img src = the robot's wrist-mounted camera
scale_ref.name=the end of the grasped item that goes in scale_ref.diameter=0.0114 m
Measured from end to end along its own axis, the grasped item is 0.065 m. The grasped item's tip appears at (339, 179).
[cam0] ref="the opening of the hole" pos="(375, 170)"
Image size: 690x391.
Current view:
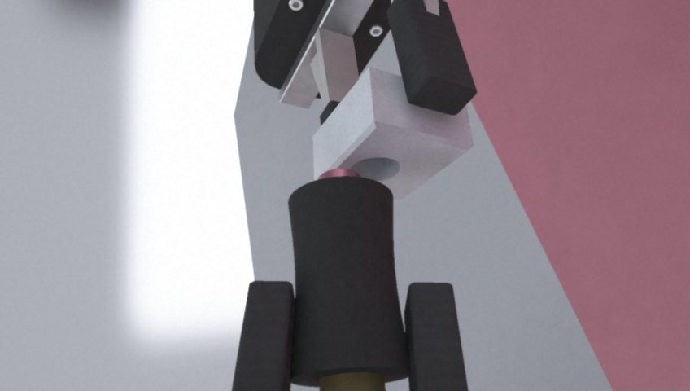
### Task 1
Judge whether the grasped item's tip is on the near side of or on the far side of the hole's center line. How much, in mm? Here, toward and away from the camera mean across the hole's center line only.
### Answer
Near side, 2.8 mm
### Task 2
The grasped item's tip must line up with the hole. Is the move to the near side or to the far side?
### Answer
Far side
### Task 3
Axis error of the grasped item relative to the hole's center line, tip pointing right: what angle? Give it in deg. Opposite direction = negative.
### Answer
-1
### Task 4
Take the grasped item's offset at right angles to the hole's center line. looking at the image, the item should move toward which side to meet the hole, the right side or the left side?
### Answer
the right side
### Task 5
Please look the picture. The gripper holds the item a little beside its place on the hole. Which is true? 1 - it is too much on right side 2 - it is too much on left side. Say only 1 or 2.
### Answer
2
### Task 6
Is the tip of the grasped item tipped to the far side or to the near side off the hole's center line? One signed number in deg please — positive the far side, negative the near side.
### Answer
3
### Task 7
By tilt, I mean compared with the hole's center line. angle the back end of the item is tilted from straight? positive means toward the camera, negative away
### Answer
+3°
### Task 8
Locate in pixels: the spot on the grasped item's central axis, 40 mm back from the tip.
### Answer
(349, 343)
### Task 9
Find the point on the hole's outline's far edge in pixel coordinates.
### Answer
(375, 182)
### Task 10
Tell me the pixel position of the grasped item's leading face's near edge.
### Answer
(337, 168)
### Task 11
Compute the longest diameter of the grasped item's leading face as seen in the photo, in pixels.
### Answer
43 px
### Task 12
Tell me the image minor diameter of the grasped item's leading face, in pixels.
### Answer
21 px
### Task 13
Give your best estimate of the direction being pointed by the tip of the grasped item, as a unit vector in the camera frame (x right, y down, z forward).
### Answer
[-0.06, -0.88, 0.47]
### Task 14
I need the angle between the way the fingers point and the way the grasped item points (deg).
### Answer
14°
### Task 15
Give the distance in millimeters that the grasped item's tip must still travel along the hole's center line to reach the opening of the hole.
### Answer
3.3 mm
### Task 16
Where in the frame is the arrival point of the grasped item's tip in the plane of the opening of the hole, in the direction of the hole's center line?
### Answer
(338, 168)
